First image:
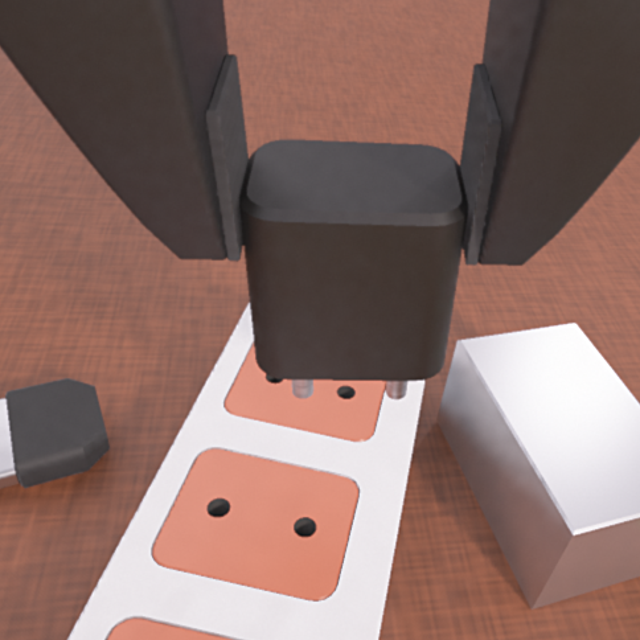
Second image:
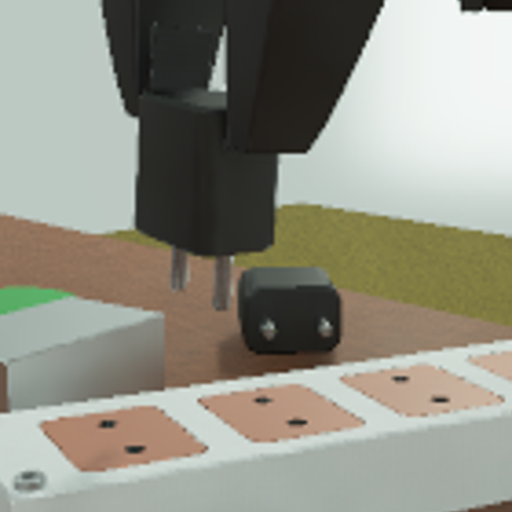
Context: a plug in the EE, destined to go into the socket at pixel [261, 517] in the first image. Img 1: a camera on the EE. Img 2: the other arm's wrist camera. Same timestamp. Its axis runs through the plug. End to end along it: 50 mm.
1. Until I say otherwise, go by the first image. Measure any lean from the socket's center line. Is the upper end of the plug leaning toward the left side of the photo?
Yes
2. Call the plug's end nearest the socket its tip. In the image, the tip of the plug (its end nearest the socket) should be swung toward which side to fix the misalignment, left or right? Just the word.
left
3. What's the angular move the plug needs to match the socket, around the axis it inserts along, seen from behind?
12 degrees clockwise
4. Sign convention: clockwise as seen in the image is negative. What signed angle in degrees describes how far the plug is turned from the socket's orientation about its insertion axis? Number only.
12
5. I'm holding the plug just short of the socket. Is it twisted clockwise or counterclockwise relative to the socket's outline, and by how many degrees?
Counterclockwise, 12 degrees.
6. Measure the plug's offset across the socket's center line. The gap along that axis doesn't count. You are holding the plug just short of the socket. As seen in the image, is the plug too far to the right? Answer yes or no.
Yes
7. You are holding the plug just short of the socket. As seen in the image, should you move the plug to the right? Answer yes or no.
No
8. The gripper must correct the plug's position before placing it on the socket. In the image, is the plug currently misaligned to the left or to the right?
To the right
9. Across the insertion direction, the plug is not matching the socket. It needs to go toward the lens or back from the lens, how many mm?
Toward the lens, 13 mm.
